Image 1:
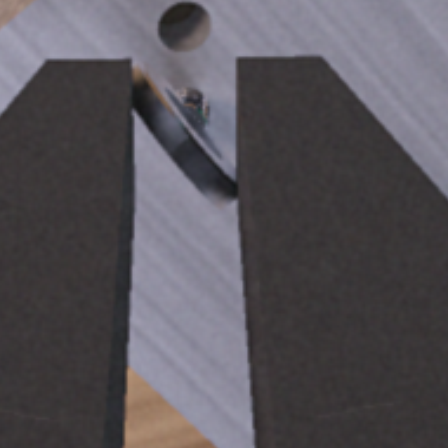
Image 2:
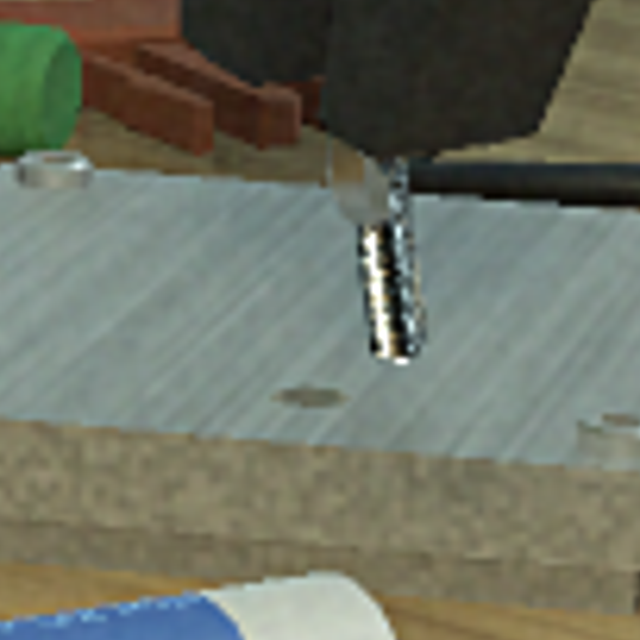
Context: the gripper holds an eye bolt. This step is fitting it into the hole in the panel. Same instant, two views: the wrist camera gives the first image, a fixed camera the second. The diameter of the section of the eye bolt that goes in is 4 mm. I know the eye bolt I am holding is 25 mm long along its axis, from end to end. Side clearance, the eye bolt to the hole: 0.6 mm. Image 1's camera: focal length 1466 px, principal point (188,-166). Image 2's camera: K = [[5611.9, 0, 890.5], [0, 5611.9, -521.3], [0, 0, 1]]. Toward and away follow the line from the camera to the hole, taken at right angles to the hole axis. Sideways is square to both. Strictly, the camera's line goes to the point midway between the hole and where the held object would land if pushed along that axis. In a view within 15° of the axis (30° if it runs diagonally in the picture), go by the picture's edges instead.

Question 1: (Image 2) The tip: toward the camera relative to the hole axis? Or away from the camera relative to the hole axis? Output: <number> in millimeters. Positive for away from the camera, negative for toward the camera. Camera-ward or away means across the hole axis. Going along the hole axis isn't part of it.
4.4
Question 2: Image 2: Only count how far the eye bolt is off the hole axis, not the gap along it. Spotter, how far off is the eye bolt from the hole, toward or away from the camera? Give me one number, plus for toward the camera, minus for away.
-4.4 mm
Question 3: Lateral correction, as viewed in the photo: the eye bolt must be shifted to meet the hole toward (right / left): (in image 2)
Left
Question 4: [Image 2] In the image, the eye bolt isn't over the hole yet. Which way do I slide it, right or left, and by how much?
Left, 5.6 mm
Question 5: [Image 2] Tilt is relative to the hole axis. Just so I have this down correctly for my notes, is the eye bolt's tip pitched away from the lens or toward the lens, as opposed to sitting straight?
Away
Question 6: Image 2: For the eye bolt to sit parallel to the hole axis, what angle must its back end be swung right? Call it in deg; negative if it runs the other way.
8
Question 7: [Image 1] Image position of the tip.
(188,108)
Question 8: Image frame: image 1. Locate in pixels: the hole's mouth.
(184,26)
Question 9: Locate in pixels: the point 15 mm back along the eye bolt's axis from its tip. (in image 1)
(183,128)
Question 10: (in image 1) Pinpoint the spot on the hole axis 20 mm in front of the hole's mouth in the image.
(235,128)
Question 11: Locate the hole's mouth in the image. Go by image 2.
(310,396)
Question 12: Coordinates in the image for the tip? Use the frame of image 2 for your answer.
(398,345)
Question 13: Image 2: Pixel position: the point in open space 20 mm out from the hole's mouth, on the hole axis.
(324,94)
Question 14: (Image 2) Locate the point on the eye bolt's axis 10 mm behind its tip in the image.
(382,223)
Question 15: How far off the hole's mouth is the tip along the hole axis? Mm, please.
2.5 mm
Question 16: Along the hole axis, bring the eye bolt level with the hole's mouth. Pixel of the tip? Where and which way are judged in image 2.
(397,382)
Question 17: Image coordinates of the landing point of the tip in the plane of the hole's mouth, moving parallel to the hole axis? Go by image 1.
(183,96)
